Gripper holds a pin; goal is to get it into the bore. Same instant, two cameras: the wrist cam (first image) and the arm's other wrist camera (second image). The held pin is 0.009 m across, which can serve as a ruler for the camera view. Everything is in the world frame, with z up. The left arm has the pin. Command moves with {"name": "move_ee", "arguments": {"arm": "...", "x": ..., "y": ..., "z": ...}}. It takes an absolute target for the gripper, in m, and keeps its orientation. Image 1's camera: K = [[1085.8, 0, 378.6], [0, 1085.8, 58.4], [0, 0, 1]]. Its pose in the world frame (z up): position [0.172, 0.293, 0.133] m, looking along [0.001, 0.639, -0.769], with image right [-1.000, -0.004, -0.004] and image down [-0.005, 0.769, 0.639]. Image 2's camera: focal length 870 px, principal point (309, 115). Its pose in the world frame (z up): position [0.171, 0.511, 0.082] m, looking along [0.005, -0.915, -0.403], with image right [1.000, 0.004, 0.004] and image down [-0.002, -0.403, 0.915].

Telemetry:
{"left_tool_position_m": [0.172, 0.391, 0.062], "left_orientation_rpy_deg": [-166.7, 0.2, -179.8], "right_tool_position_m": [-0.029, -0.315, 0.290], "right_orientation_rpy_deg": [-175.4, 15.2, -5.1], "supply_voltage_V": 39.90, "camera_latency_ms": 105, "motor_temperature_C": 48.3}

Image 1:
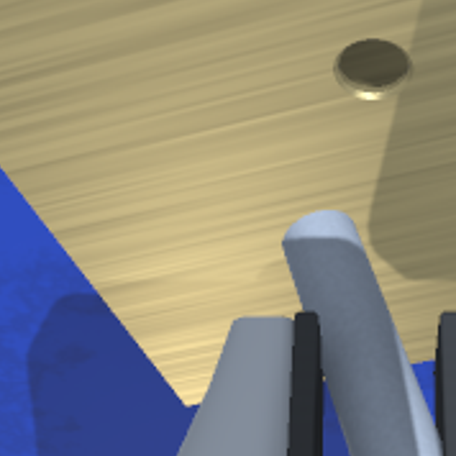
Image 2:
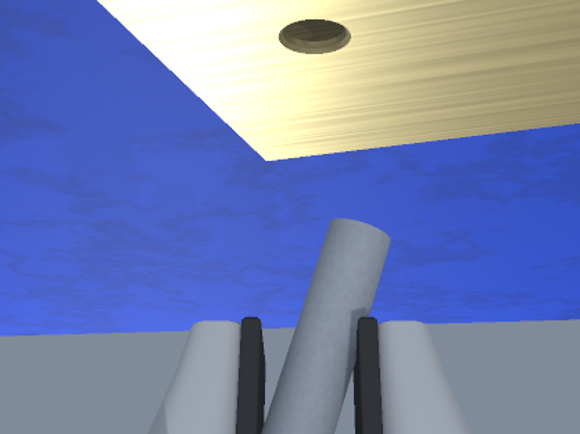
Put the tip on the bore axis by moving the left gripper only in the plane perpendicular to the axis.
{"name": "move_ee", "arguments": {"arm": "left", "x": 0.166, "y": 0.391, "z": 0.062}}

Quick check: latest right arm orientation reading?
[-175.4, 15.2, -5.1]
